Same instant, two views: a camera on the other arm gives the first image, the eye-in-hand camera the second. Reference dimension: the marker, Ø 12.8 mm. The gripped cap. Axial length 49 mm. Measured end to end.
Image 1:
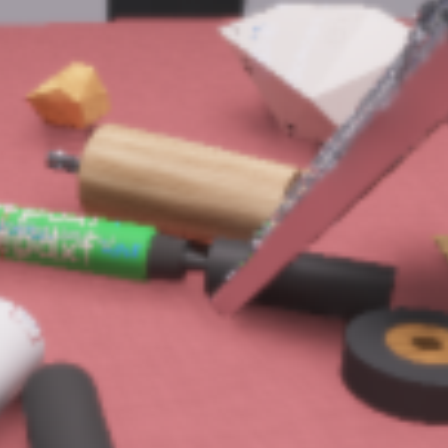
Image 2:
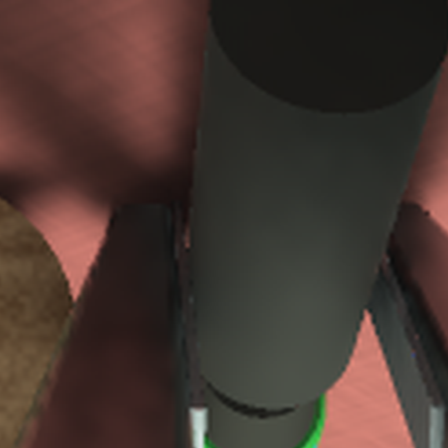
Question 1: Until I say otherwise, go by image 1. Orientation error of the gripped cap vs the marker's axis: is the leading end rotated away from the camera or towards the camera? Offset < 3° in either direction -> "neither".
neither
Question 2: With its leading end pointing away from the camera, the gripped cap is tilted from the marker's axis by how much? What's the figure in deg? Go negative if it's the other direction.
0
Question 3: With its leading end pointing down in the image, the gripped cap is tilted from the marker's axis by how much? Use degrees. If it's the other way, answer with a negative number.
0
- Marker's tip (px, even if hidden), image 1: (207, 264)
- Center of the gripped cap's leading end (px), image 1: (211, 266)
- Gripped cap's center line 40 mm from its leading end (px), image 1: (358, 290)
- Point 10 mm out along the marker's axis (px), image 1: (243, 270)
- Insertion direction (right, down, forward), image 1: [-0.95, -0.16, 0.28]
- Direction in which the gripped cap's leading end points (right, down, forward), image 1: [-0.94, -0.16, 0.29]
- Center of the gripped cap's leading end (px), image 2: (267, 323)
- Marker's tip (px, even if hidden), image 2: (264, 331)
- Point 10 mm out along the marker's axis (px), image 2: (273, 283)
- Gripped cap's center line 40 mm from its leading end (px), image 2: (315, 84)
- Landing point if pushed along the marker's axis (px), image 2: (266, 329)
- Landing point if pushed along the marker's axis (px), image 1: (207, 265)
